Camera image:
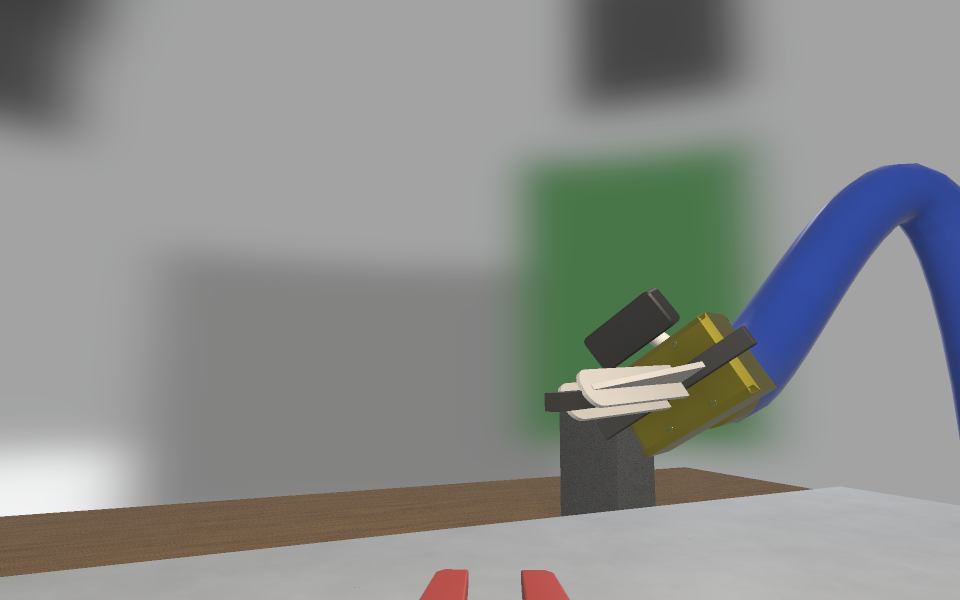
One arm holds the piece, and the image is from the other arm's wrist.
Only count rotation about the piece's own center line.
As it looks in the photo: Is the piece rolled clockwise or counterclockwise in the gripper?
Clockwise
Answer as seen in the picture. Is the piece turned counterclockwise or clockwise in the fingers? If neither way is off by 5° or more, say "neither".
Clockwise
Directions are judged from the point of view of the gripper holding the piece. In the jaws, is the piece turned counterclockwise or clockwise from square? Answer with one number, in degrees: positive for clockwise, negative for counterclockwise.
-31
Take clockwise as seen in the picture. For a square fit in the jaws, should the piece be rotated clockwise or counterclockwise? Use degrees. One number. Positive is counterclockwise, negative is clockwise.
31
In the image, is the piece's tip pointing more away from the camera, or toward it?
Toward
